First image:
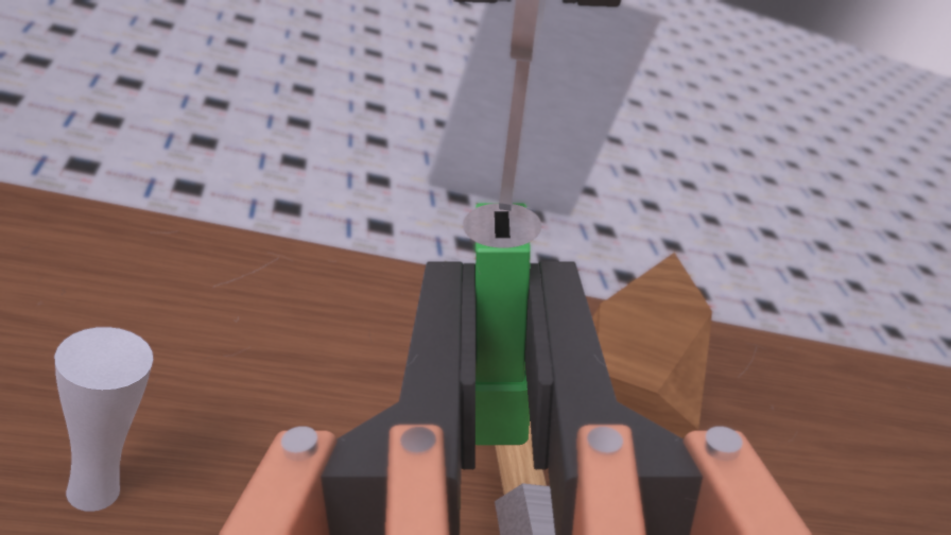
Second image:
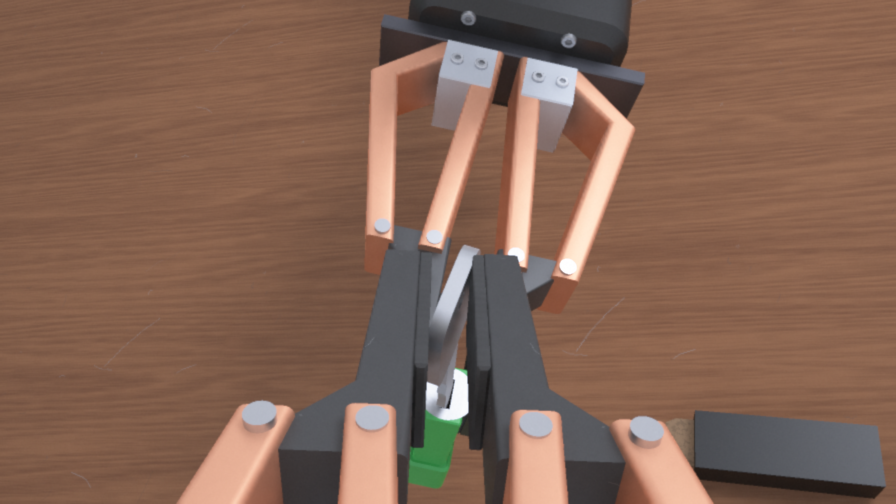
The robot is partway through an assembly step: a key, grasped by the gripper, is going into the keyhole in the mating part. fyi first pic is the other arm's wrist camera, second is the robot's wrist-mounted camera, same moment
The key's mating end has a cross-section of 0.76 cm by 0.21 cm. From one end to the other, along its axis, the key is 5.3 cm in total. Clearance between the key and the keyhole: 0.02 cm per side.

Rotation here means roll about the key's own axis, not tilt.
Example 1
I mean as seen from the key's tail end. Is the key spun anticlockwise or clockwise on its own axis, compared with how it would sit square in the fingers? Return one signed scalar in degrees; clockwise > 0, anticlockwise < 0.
18
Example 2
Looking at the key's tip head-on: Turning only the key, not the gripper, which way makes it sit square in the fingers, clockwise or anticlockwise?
clockwise
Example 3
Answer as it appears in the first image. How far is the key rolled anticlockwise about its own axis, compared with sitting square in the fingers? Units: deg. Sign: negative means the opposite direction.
-18
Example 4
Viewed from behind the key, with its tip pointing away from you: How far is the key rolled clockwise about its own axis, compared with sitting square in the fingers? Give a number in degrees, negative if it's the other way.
18
